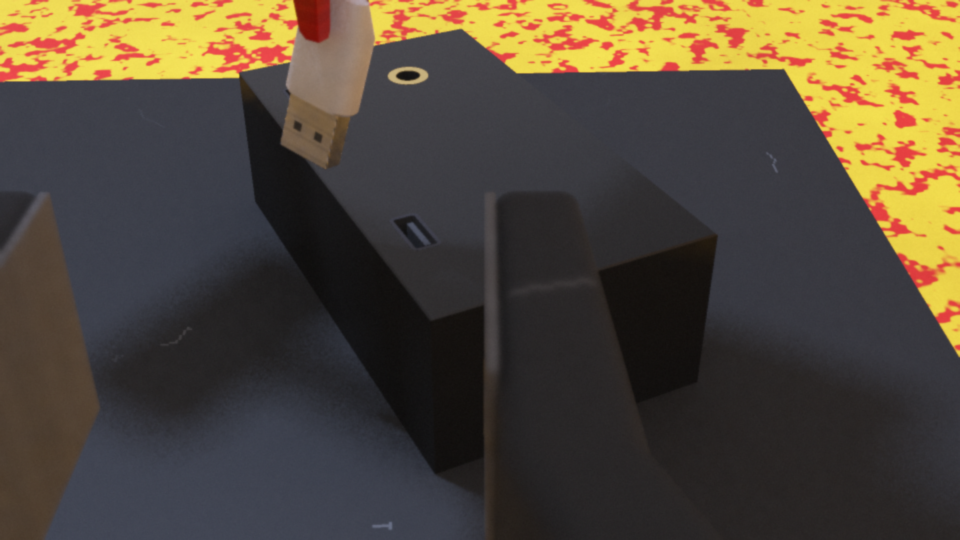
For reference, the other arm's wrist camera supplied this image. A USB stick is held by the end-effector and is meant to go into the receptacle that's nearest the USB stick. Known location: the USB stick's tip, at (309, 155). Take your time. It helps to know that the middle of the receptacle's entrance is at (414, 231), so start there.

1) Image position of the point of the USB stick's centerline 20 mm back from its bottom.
(329, 62)
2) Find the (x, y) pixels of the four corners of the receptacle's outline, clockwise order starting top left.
(392, 220), (413, 215), (437, 243), (416, 249)
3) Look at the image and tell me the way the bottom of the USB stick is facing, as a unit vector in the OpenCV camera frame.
[-0.26, 0.84, 0.48]
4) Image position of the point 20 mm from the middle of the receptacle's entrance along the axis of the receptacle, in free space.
(411, 148)
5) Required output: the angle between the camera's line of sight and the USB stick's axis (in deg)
65
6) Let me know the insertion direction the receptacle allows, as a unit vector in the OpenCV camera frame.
[0.00, 0.82, 0.57]
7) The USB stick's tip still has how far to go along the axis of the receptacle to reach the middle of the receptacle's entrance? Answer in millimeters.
21 mm
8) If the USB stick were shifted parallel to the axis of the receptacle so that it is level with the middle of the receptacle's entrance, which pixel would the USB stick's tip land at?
(317, 242)
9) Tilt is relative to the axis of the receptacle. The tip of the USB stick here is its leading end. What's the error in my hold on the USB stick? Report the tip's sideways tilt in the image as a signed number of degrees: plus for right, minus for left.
-16°
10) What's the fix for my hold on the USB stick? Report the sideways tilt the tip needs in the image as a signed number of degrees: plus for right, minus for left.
16°
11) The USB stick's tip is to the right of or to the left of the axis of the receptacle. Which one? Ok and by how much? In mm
20 mm left
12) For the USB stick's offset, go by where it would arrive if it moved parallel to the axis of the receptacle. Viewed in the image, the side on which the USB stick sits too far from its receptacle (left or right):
Left
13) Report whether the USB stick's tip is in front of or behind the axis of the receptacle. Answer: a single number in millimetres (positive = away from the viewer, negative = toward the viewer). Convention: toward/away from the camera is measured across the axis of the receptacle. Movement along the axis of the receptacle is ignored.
-2
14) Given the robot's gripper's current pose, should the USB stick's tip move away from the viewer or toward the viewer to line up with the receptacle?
Away
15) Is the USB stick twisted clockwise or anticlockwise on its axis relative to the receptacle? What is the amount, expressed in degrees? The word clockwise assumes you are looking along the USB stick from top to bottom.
30 degrees anticlockwise
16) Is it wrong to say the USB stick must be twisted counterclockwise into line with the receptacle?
Yes
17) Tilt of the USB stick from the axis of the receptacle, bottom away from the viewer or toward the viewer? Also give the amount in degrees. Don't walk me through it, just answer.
3 degrees toward
